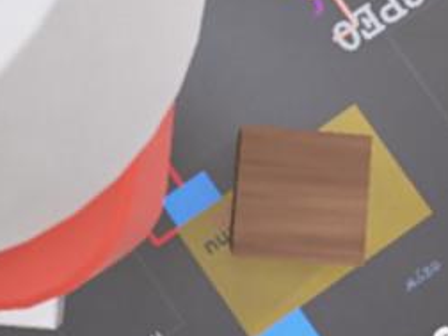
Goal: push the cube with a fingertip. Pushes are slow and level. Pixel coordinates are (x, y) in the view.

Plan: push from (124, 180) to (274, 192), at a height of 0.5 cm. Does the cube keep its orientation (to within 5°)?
Yes.

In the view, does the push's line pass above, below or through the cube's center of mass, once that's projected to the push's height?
Through it

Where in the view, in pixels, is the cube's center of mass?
(294, 195)

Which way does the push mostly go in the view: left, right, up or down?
right
